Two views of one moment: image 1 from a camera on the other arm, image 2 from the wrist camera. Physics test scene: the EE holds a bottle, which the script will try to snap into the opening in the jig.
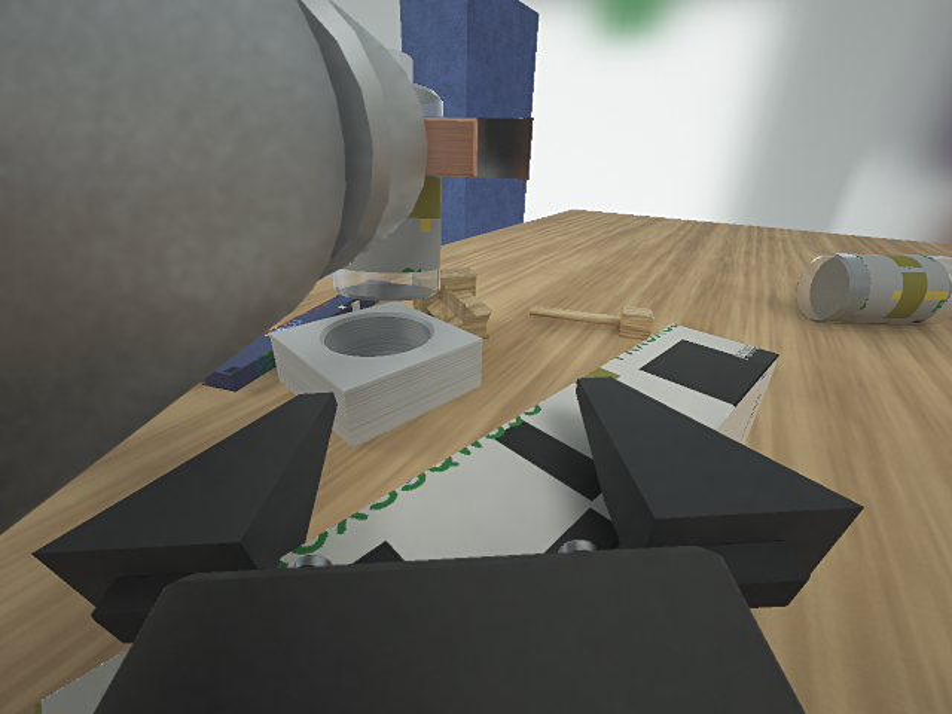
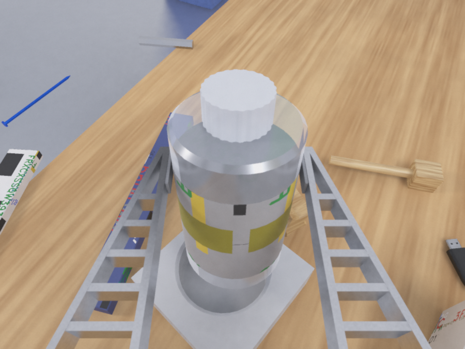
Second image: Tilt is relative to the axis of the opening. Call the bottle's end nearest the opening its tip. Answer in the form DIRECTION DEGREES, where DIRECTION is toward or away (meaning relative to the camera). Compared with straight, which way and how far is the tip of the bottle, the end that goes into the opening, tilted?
toward 7
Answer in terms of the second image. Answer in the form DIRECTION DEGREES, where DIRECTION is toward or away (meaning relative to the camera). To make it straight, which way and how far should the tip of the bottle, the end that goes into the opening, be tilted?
away 7
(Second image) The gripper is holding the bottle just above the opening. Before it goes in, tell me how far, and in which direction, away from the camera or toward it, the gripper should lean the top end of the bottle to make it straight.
7 degrees, toward the camera
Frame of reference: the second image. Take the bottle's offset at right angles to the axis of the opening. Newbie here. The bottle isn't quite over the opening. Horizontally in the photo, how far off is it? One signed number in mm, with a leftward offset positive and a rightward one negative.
-5.6 mm
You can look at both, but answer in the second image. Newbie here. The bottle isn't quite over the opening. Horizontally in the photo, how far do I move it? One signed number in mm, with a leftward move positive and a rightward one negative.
+5.6 mm
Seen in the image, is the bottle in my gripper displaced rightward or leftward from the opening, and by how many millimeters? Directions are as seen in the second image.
Rightward, 5.6 mm
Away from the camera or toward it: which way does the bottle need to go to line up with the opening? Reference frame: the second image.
toward
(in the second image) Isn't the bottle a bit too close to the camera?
No
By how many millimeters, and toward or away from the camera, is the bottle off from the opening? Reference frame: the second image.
2.5 mm away from the camera.
